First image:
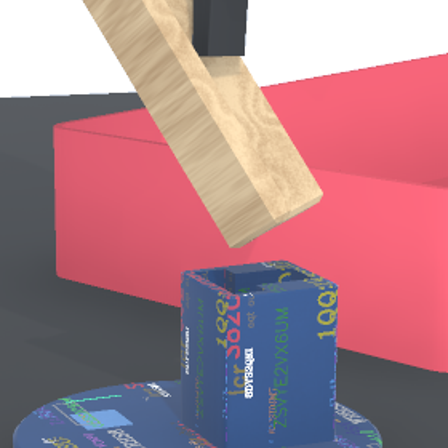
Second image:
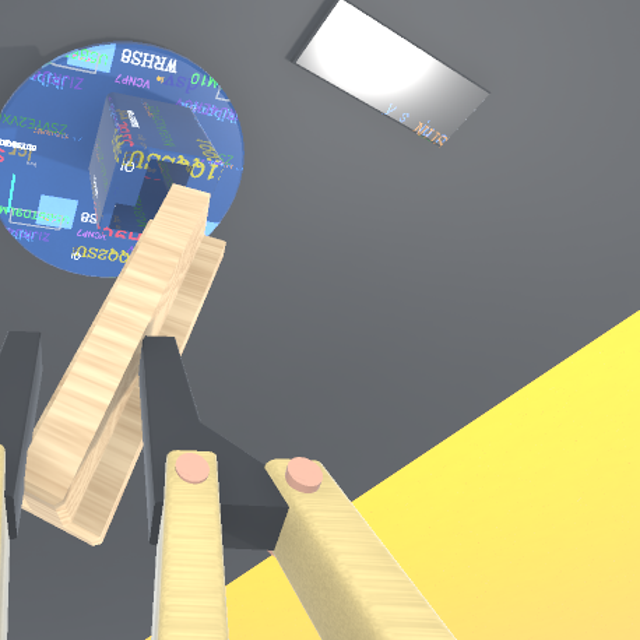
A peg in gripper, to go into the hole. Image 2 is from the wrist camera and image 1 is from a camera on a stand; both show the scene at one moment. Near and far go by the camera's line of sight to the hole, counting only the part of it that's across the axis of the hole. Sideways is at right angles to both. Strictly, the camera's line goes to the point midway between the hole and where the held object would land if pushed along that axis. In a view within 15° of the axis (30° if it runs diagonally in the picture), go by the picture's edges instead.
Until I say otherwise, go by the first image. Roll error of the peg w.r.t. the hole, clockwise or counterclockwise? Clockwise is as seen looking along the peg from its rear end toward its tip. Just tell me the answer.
Counterclockwise
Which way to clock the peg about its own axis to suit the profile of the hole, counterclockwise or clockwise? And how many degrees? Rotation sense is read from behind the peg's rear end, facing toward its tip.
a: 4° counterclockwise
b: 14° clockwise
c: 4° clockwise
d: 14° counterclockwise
b
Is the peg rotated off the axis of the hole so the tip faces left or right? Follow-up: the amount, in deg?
31° right
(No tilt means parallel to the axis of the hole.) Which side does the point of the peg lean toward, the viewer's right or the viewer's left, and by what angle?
The viewer's right, 31°
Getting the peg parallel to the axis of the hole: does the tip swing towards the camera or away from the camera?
Away
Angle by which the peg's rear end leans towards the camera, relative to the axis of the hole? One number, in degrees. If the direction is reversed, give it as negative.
-15
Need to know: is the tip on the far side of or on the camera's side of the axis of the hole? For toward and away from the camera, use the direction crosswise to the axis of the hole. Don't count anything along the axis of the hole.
Camera's side
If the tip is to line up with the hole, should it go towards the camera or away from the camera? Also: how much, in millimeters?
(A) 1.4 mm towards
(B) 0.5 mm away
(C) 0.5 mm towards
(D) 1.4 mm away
D
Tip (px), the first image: (285, 221)
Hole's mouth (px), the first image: (257, 278)
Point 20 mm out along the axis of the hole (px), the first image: (258, 192)
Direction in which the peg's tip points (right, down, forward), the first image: [0.49, 0.86, -0.10]
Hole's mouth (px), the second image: (159, 200)
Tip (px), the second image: (190, 214)
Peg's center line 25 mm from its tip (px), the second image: (150, 294)
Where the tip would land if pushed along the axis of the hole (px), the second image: (178, 186)
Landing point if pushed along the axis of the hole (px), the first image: (284, 279)
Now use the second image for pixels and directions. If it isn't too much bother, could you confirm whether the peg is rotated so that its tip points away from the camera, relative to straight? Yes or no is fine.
No
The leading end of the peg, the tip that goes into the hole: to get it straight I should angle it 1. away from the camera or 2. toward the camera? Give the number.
1
